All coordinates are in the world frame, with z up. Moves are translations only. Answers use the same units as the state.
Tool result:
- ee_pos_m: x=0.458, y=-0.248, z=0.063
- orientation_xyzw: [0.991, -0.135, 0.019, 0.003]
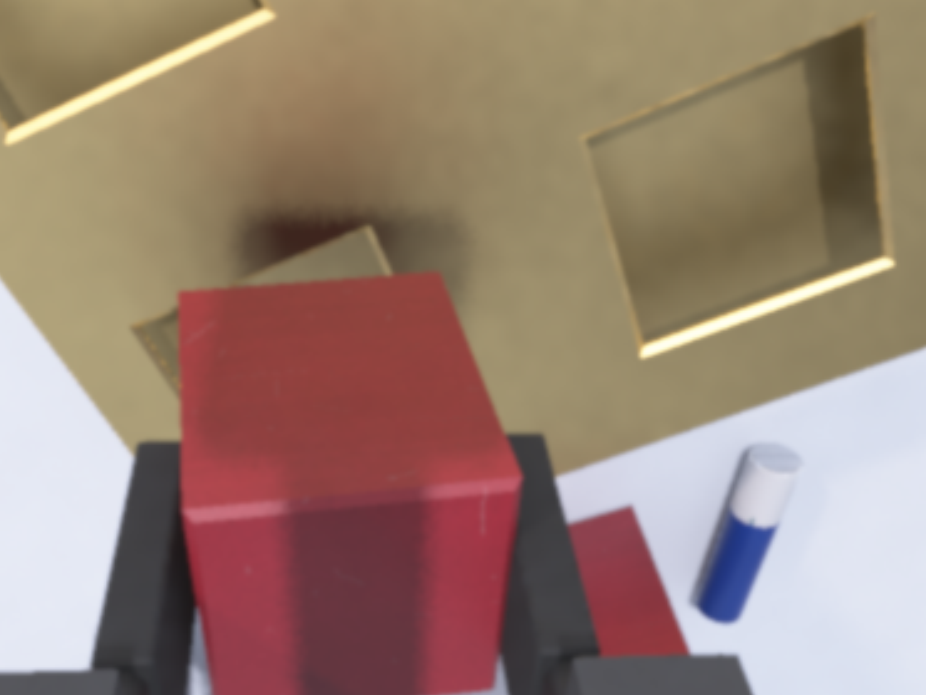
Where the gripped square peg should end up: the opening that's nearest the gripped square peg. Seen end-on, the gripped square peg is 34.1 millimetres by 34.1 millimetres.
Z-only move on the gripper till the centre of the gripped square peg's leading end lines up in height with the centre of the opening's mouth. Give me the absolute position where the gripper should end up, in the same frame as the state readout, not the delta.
x=0.458, y=-0.248, z=0.044
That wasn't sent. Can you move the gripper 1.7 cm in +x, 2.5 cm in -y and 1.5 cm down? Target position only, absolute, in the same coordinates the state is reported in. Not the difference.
x=0.475, y=-0.273, z=0.048
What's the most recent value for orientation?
[0.991, -0.135, 0.019, 0.003]
